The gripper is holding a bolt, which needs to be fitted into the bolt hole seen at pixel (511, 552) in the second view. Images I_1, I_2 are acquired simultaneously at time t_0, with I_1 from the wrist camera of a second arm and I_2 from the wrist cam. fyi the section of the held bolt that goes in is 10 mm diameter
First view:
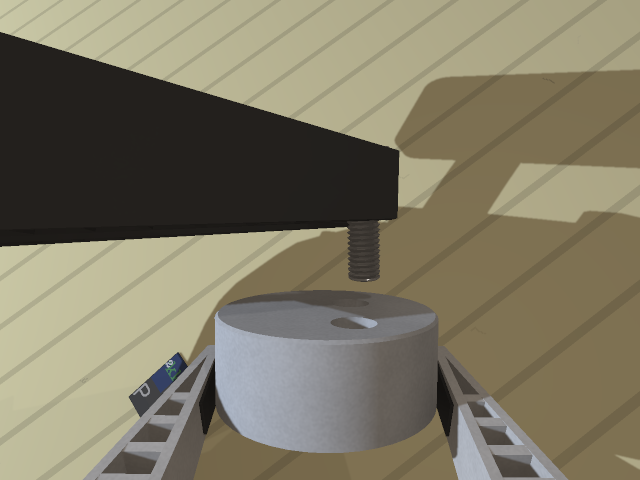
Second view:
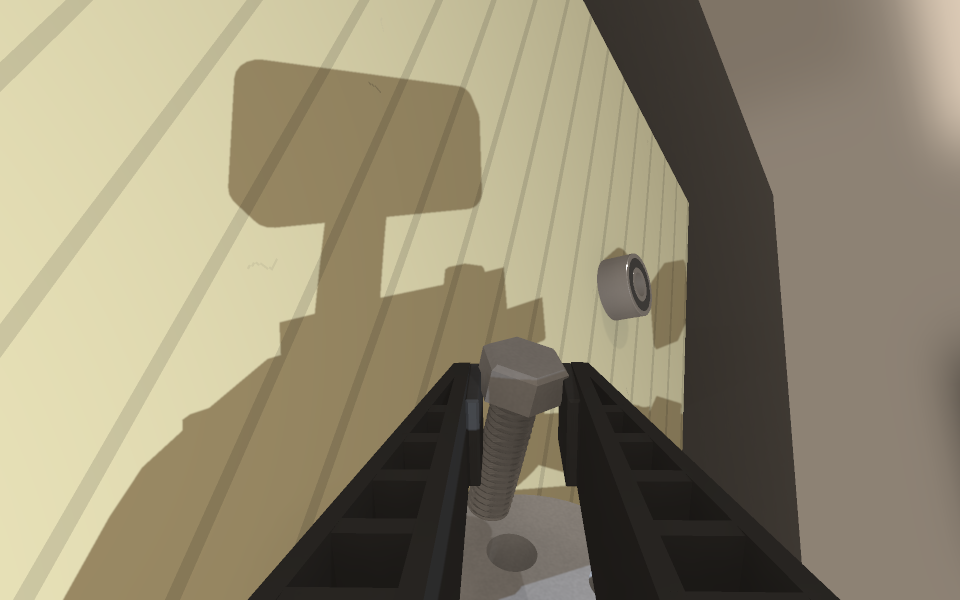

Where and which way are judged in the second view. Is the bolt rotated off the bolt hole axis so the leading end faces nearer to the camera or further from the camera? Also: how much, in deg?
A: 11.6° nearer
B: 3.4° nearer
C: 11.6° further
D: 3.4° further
D
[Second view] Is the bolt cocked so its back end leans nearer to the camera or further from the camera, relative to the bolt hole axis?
Nearer
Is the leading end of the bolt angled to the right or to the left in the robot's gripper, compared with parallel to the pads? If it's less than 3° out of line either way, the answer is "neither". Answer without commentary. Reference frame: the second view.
Left
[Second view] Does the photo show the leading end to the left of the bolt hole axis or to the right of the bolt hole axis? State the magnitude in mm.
6.3 mm left
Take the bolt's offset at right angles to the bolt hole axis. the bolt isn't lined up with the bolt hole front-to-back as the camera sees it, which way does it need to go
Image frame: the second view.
forward, toward the camera
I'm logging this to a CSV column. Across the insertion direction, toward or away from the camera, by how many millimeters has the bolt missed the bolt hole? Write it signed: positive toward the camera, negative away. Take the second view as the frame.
-6.1
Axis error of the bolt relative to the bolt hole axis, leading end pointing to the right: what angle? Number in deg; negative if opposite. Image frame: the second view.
-6.7
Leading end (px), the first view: (364, 277)
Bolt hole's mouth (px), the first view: (349, 302)
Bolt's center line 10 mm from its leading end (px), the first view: (363, 245)
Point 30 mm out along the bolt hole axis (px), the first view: (350, 198)
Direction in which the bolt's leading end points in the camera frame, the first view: [0.03, 0.98, 0.19]
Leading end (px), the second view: (488, 505)
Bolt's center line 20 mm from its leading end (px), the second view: (506, 433)
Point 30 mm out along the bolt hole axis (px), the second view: (526, 433)
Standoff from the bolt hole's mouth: 6.3 mm
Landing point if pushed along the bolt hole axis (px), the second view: (485, 528)
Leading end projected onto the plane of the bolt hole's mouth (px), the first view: (363, 298)
